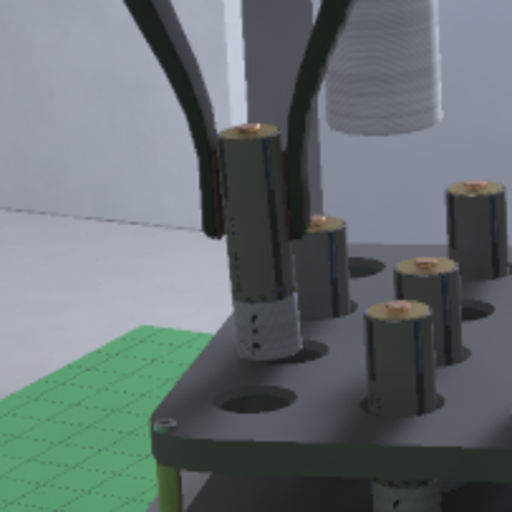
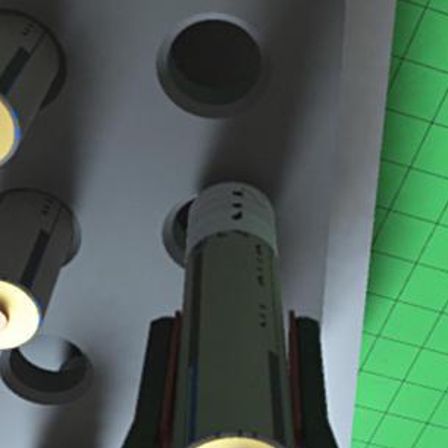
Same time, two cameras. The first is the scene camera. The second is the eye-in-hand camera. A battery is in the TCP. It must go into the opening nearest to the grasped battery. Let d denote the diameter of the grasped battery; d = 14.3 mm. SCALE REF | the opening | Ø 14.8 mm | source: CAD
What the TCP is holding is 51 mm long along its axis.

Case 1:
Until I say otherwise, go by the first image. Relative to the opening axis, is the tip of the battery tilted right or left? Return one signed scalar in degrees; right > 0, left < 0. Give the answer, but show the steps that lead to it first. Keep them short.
Tip at (269, 351)
50 mm back along its center line: (248, 131)
If it were straight, that would be at (256, 131)
The difference has a component of 8.5 px left
At about 4.64 px/mm, that's 8.5 / 4.64 = 1.8 mm
Its rear end leans asin(1.8 / 50) = 2° that way, so its tip points right
Answer: +2
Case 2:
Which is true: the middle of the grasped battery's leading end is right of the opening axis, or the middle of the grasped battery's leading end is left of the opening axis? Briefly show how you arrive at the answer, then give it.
Tip at (269, 351), opening at (288, 351)
Gap along the axis ≈ 1.7 mm
Pushed straight in, it lands at (270, 358)
Its miss has a component of 18.7 px left
Scale that way ≈ 4.53 px/mm
Offset = 18.7 / 4.53 = 4.1 mm
Answer: left
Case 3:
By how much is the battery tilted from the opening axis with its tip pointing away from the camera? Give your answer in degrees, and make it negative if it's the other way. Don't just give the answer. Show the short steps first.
If it were straight, the battery would be seen about 72° from end-on
It's seen about 72° from end-on
Its rear end leans 72 - 72 = 0°
Answer: 0
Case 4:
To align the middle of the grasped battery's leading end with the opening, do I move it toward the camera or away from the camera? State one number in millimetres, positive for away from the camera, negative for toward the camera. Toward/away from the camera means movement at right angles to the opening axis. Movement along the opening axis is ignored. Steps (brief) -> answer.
The first image: tip at (269, 351), opening at (288, 351)
The second image: tip at (231, 217), opening at (214, 235)
Let g be the gap along the axis, d the offset away from the first image's camera, and s the offset to the right in the first image
s ≈ -4.1 mm
In the first image it looks 0.2 mm out along the axis: 0.95 g + 0.31 d = 0.2
In the second image it looks -3.3 mm out along the axis: 0.59 g + 0.76 d + 0.25 s = -3.3
Solving: g = 1.6 mm, d = -4.2 mm
Answer: +4.2
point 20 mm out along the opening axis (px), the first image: (283, 265)
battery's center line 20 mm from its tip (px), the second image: (232, 297)
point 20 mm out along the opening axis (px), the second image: (207, 316)
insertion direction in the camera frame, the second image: [0.00, -0.44, 0.90]
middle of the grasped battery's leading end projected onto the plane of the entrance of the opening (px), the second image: (231, 211)
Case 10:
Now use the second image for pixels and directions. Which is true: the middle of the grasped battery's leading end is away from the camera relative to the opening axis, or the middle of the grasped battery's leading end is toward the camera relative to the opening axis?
toward
